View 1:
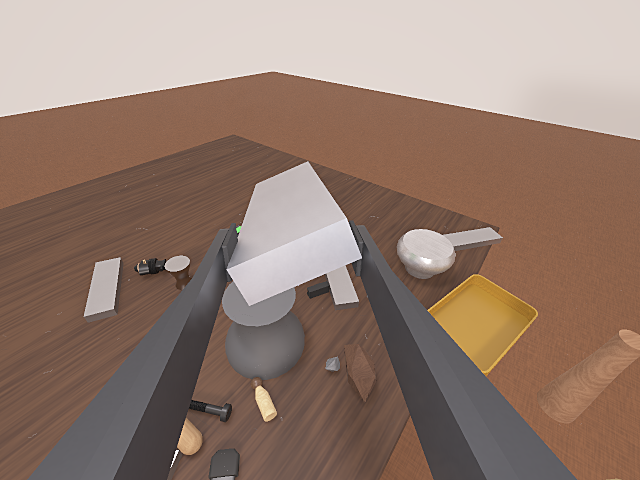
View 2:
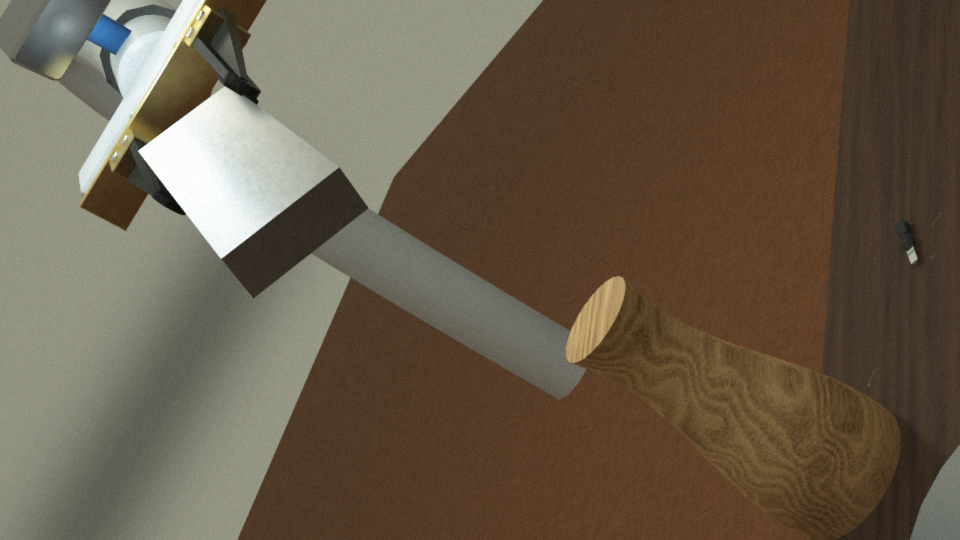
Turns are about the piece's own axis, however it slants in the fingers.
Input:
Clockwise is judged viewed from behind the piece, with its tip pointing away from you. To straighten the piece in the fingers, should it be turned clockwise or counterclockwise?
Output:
clockwise
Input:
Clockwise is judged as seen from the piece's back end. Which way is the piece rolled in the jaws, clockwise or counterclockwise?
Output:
counterclockwise
